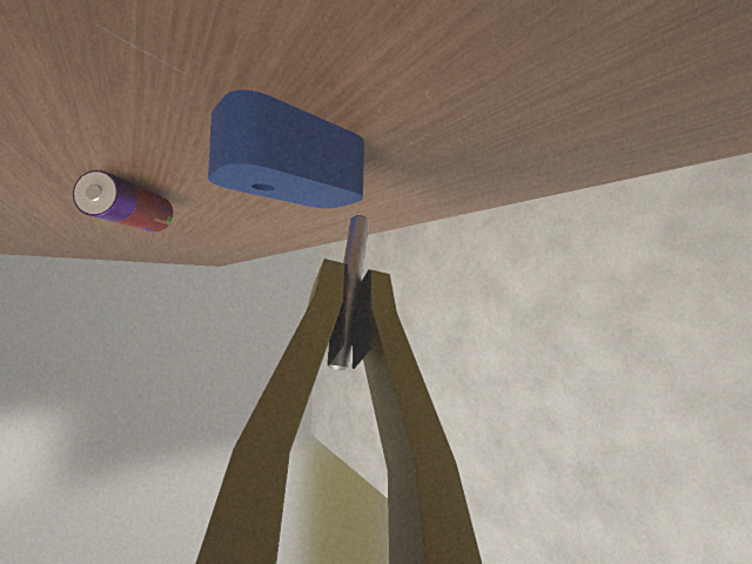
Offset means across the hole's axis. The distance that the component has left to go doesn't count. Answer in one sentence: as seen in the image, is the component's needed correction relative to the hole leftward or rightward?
Its needed correction is leftward.
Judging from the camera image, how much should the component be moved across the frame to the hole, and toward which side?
40 mm toward the left
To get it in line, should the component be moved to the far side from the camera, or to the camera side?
To the camera side, 8 mm.
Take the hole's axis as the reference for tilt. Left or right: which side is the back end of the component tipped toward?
Left
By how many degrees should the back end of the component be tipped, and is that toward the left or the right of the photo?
8°, toward the right.
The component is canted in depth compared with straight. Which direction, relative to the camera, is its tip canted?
Away from the camera
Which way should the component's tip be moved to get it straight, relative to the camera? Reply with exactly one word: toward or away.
toward
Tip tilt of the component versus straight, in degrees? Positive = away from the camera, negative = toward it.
+14°
